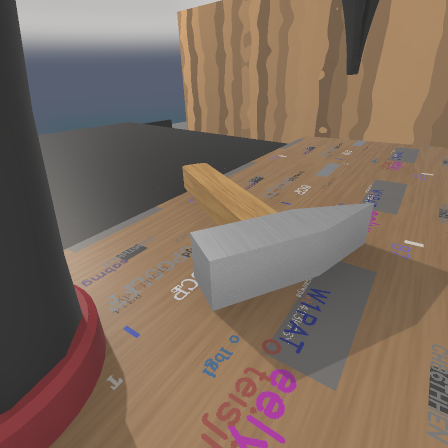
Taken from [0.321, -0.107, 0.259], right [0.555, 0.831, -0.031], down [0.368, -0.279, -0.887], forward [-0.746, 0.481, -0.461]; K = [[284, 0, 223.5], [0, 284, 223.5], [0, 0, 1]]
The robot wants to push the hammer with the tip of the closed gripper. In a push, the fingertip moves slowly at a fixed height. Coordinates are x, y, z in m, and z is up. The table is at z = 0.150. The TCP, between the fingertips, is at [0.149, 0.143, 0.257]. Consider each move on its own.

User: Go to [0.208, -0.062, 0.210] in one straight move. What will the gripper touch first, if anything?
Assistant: Nothing

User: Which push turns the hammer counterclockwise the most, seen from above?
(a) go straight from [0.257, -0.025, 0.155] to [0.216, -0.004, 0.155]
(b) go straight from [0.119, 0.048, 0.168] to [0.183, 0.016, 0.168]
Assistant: (b)

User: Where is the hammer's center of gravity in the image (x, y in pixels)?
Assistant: [271, 243]

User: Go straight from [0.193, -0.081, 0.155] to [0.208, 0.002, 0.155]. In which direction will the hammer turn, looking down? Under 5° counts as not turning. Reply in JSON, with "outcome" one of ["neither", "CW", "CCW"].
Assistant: {"outcome": "neither"}

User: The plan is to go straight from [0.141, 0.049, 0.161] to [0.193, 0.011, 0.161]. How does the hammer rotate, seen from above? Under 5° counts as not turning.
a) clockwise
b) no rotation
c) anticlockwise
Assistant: c

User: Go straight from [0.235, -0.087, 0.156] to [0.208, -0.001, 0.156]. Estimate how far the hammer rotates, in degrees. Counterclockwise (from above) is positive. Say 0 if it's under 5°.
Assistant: 0
